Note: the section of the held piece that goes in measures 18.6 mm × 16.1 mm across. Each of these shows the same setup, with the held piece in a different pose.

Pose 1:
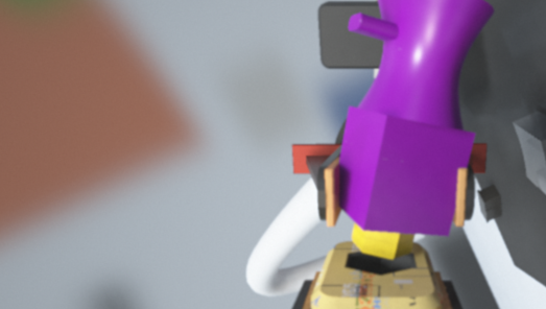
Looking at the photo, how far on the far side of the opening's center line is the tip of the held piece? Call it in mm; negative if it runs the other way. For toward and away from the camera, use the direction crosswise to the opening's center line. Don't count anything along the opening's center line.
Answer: +4.2

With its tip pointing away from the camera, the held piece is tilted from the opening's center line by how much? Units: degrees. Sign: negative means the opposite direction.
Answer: +1

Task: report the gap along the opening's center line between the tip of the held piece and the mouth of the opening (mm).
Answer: 2.5

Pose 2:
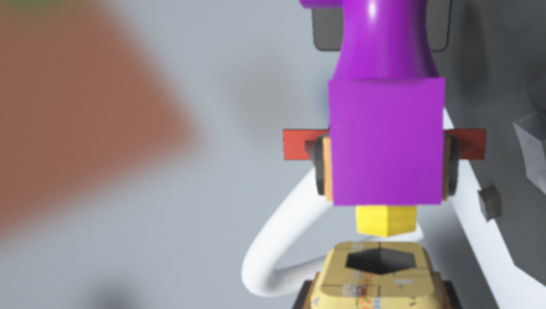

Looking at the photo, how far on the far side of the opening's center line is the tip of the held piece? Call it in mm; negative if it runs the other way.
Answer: -2.9

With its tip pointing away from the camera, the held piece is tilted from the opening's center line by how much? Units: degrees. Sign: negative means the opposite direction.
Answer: +1

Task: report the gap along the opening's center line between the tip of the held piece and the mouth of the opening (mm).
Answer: 10.9

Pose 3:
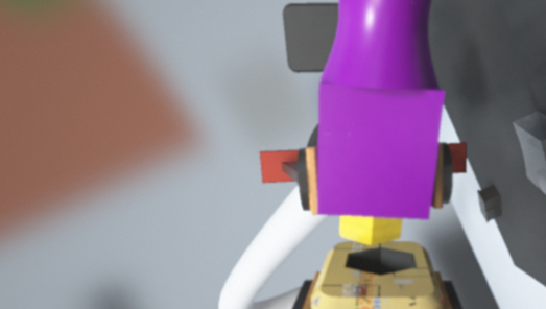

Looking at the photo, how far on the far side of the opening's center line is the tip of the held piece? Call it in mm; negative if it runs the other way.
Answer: -5.9

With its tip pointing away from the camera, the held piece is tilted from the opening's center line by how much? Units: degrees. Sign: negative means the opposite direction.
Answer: +8

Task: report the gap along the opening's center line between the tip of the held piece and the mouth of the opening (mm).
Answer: 10.8

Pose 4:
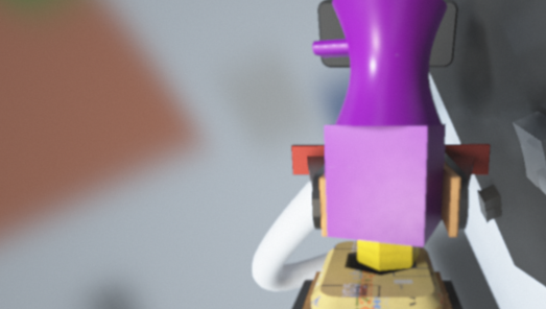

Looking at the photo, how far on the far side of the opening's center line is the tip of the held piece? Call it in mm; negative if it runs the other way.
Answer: 0.0

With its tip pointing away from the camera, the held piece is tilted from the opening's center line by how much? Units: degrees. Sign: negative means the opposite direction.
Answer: 0

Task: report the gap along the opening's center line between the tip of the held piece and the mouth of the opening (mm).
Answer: 0.2
